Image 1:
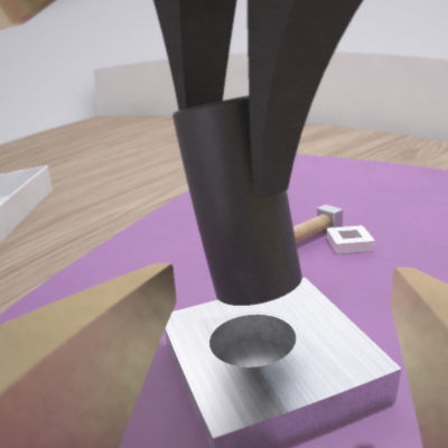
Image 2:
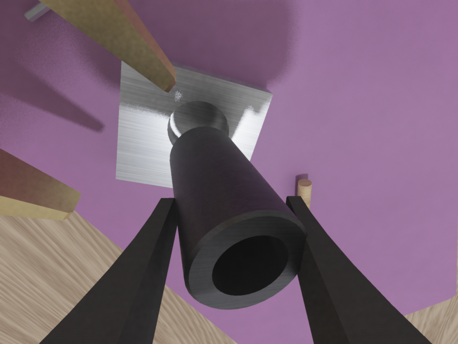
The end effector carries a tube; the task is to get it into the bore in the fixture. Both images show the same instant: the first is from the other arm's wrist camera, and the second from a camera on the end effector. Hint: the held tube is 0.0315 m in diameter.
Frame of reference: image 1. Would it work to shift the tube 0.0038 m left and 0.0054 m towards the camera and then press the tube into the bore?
Not yet. Swing the tube's tail end 8° right and 6° towards the camera, pivoting on its tip. Then make that move, and slide it straight in.
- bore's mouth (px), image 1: [252, 338]
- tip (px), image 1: [258, 284]
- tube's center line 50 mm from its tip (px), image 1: [229, 145]
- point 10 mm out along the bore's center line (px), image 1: [250, 316]
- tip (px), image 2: [204, 158]
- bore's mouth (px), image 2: [198, 131]
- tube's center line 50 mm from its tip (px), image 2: [234, 227]
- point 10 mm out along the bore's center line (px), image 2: [198, 139]
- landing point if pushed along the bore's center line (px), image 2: [203, 142]
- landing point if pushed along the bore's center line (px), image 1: [261, 329]
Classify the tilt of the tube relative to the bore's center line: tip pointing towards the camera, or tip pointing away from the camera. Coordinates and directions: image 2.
away
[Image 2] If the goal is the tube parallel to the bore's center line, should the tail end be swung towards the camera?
no
